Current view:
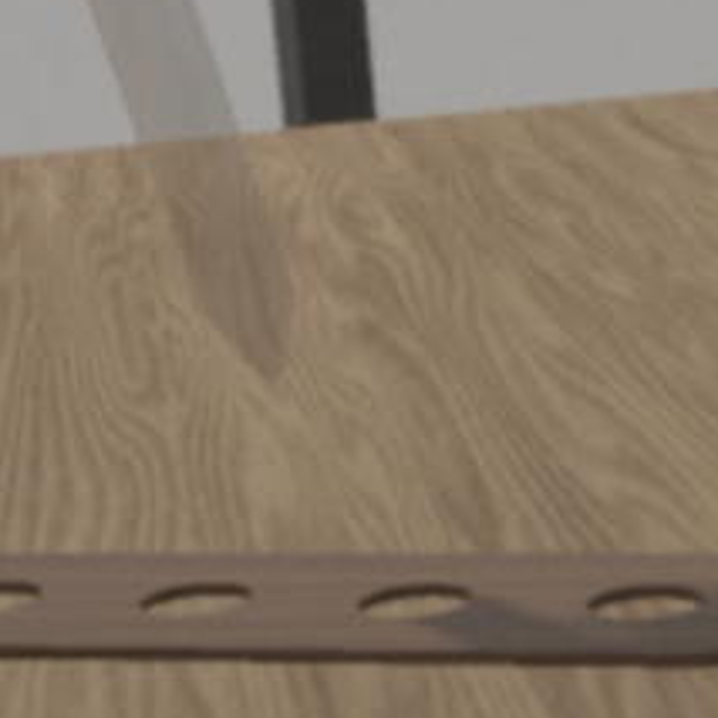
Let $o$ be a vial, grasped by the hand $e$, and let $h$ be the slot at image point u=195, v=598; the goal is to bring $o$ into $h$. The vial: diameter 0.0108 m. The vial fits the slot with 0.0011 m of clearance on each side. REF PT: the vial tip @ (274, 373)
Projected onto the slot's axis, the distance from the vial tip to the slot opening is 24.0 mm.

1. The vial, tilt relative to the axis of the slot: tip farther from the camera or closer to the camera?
Farther

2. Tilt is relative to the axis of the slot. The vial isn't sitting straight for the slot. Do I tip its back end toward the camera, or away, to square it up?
Away

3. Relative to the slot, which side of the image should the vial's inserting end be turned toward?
Left

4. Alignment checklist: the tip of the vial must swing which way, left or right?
left

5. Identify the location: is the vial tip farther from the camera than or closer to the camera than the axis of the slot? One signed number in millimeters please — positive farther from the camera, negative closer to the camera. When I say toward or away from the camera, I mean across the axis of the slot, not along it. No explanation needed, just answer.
5

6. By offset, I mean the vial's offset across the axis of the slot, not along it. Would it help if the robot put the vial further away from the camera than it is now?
No

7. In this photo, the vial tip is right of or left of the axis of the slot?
Right
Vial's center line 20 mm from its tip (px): (218, 215)
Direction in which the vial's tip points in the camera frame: [0.26, 0.83, 0.50]
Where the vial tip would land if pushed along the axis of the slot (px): (295, 576)
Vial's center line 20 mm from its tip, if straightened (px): (255, 197)
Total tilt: 17.6 deg
